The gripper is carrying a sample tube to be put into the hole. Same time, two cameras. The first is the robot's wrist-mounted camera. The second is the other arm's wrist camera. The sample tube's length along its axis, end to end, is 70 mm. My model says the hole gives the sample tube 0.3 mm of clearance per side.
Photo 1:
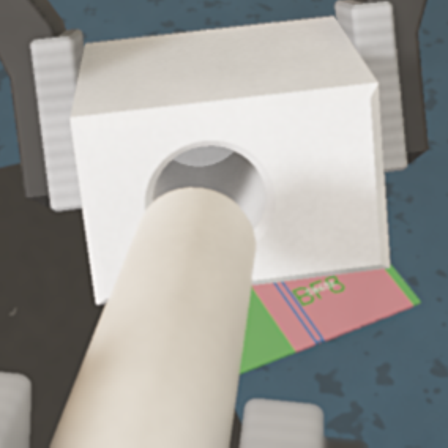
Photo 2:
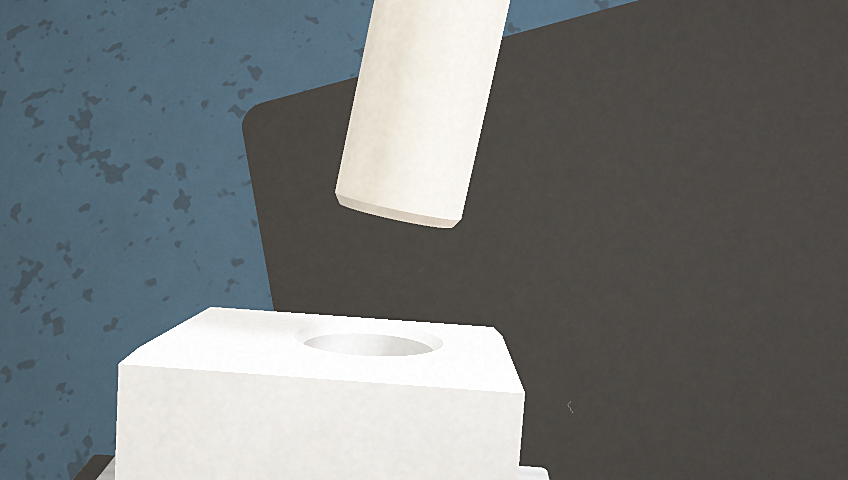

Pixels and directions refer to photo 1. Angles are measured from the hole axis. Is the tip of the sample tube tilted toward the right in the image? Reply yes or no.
yes
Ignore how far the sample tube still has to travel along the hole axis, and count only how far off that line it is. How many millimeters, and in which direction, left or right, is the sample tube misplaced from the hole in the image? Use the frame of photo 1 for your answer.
2 mm, left
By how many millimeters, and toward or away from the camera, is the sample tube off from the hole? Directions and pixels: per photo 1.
1 mm toward the camera.
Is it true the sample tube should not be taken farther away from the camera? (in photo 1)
No
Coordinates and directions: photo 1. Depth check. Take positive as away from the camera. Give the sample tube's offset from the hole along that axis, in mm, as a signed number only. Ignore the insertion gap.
-1
